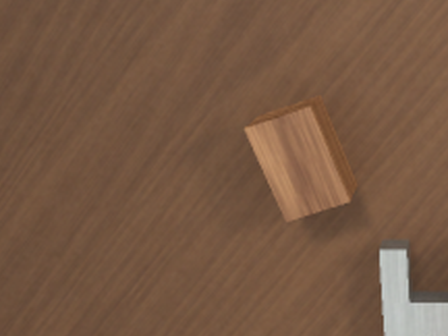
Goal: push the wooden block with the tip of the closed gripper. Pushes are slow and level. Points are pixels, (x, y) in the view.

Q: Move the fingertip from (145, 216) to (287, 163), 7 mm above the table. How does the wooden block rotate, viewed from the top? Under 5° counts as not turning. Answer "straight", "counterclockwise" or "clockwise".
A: straight

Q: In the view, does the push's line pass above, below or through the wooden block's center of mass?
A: Through it

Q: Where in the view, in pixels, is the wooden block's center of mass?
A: (303, 158)

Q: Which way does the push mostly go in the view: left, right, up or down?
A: right
